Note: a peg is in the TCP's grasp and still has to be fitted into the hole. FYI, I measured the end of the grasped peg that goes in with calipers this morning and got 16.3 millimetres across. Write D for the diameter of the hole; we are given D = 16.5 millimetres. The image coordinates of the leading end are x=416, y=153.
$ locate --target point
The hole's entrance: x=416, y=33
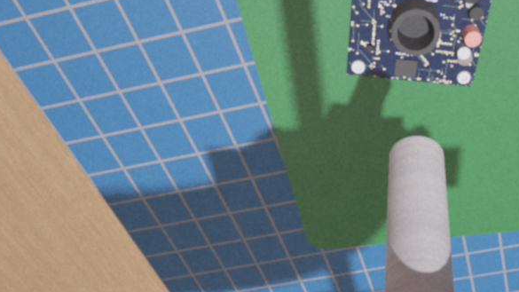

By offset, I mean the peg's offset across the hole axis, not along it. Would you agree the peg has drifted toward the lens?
No
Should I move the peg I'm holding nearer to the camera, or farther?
I should move it nearer.
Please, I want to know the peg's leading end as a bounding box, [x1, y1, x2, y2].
[395, 136, 437, 168]
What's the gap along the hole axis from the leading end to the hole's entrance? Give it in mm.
90 mm
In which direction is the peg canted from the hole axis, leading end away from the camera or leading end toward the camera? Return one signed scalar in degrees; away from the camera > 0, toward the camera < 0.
-6
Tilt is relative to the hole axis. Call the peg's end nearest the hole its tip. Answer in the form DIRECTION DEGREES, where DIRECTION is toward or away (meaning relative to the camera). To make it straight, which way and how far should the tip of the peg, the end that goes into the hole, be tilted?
away 6
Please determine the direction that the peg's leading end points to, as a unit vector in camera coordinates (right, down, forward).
[0.02, -0.67, 0.74]
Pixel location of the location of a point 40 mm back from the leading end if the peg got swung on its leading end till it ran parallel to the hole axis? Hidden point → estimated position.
x=425, y=248
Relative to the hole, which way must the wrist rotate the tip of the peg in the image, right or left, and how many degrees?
Left, 3 degrees
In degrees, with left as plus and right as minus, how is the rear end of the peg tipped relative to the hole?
+3°
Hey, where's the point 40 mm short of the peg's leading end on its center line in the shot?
x=418, y=260
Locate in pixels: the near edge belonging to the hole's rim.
x=414, y=15
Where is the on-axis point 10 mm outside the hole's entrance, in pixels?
x=417, y=42
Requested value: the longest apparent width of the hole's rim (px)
38 px
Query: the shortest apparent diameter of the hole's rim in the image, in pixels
35 px
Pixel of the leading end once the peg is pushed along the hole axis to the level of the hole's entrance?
x=405, y=36
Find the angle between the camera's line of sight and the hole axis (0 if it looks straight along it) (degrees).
22°
